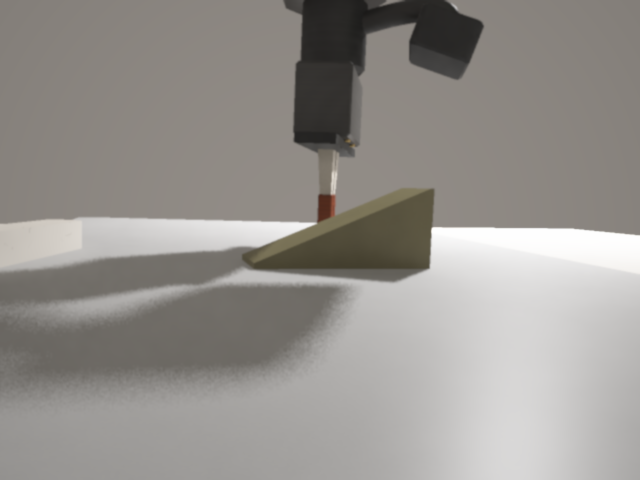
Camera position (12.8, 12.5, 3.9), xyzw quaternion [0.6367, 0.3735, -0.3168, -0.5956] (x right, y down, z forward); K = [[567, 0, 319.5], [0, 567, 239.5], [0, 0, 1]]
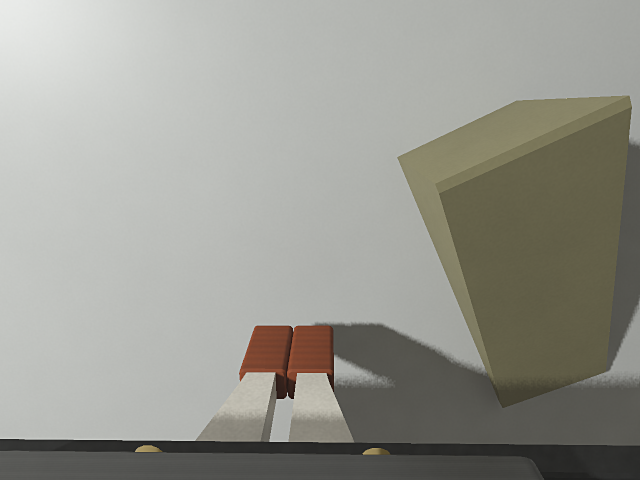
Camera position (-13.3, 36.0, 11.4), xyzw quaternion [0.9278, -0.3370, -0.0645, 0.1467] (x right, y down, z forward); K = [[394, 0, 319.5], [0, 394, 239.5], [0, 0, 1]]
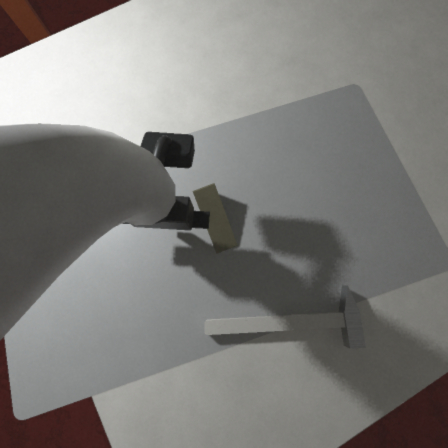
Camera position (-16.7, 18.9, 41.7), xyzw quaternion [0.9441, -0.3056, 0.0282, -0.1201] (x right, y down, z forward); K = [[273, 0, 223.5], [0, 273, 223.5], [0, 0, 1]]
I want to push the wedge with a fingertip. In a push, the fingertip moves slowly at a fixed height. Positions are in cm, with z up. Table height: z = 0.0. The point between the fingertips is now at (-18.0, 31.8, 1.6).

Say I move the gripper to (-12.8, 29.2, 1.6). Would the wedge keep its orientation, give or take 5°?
No.
